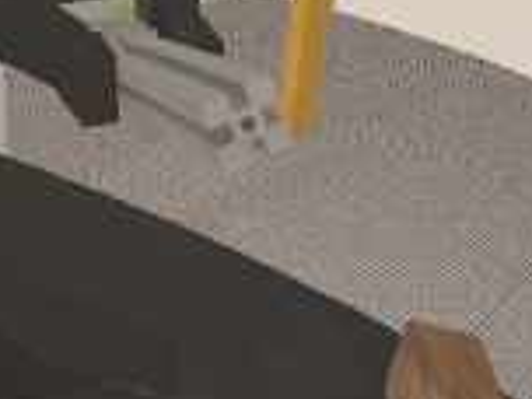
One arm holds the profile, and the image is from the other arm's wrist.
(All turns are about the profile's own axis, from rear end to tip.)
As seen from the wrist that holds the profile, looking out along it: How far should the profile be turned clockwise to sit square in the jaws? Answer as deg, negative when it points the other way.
-17
